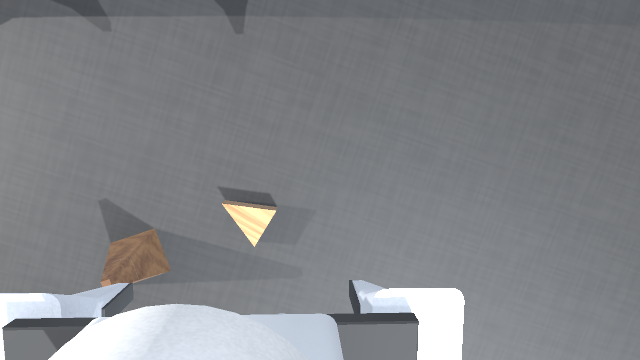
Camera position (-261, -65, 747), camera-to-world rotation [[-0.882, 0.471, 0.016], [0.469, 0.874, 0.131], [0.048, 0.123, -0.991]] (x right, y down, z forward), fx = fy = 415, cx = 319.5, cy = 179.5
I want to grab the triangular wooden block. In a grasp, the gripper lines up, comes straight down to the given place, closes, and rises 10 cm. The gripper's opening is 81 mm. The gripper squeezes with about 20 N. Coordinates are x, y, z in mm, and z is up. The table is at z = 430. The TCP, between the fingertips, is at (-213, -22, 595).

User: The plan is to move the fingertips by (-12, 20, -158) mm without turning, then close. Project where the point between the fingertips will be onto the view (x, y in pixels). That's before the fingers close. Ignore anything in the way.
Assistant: (298, 224)

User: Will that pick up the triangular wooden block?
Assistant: No
